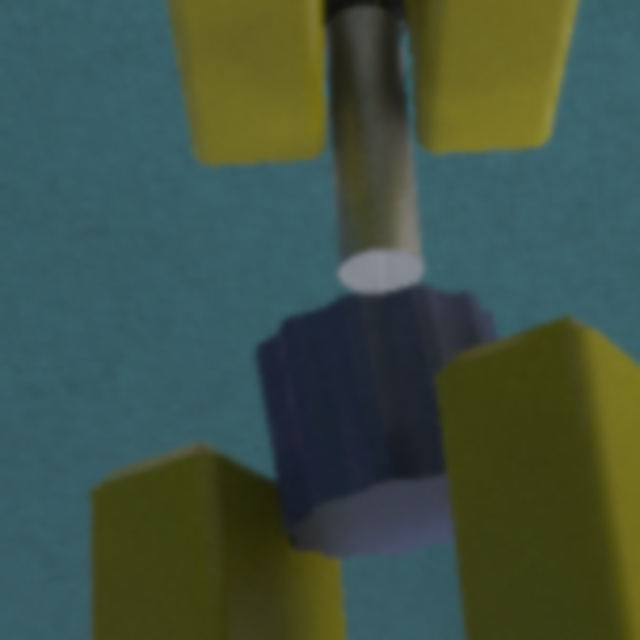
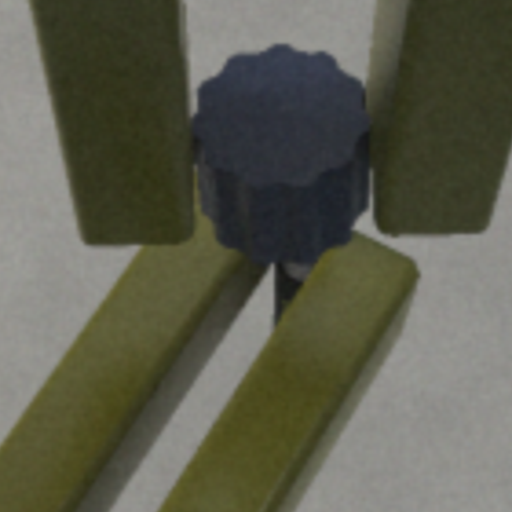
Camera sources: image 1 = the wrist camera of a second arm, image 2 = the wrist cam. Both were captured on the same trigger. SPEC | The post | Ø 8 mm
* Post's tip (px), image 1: (381, 271)
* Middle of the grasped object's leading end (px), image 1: (372, 338)
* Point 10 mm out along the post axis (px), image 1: (388, 364)
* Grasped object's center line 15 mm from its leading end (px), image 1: (406, 503)
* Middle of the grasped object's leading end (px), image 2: (284, 196)
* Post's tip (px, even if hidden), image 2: (313, 167)
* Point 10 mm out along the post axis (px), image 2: (316, 131)
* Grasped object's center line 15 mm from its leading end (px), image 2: (280, 121)
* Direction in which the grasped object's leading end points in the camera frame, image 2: [0.07, 0.49, 0.87]
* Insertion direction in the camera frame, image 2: [0.02, 0.35, 0.94]
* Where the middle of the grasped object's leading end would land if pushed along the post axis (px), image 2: (282, 242)
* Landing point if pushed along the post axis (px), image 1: (363, 206)
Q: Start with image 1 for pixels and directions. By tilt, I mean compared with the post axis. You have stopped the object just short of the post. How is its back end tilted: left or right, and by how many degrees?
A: Right, 7°
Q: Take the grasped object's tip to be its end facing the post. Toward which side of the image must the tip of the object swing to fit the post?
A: Right
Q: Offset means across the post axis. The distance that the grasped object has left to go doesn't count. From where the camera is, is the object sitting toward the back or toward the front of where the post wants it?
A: front
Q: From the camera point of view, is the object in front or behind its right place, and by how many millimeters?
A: In front, 11.5 mm
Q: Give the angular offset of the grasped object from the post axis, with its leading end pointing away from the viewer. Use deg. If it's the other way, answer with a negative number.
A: -7
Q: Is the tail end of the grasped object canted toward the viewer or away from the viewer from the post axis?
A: Away
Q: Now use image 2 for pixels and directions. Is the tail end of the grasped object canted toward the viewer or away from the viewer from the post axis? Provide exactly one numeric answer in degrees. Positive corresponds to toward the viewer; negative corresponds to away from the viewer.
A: -9
